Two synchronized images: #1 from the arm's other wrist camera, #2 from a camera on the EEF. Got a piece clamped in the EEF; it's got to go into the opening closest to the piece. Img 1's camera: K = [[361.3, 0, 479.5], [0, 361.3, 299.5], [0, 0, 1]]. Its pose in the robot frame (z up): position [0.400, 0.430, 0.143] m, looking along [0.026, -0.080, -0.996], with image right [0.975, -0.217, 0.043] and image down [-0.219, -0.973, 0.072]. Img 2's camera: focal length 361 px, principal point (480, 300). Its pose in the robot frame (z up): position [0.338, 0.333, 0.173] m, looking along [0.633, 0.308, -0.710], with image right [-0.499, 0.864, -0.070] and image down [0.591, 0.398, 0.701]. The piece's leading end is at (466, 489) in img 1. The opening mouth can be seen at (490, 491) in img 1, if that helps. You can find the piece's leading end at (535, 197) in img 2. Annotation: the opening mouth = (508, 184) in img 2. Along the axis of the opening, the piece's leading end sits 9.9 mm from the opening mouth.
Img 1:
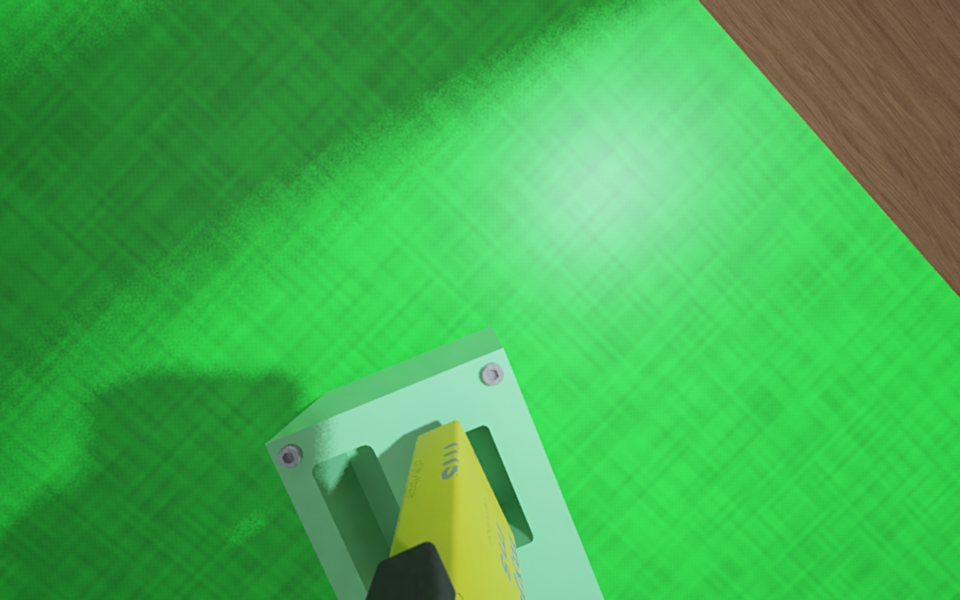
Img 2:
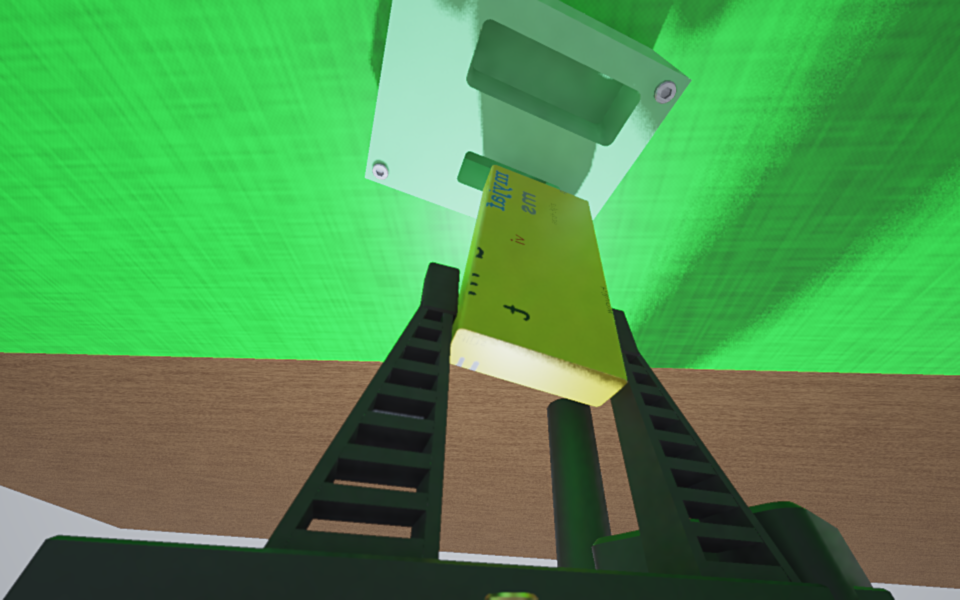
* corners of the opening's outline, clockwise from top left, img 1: (443, 440), (487, 423), (535, 540), (493, 558)
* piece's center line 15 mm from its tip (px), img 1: (467, 533)
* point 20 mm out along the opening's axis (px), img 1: (496, 543)
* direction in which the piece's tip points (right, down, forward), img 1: [-0.06, -0.12, 0.99]
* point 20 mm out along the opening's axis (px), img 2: (507, 212)
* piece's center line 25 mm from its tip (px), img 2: (535, 236)
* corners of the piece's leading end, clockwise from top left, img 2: (492, 163), (590, 201), (573, 227), (481, 193)
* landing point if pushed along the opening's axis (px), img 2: (534, 184)
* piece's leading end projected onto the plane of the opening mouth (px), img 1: (466, 468)
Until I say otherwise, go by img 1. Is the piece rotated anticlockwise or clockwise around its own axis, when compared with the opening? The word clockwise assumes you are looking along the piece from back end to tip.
anticlockwise
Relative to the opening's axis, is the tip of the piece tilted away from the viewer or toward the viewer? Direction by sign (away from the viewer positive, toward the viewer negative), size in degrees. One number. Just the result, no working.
-3
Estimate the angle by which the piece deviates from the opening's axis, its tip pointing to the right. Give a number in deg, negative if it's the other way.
-1
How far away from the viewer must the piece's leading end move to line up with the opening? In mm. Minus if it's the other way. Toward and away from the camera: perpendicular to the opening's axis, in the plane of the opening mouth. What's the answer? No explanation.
+7
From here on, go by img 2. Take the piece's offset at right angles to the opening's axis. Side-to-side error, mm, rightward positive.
10 mm
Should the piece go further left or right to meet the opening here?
left
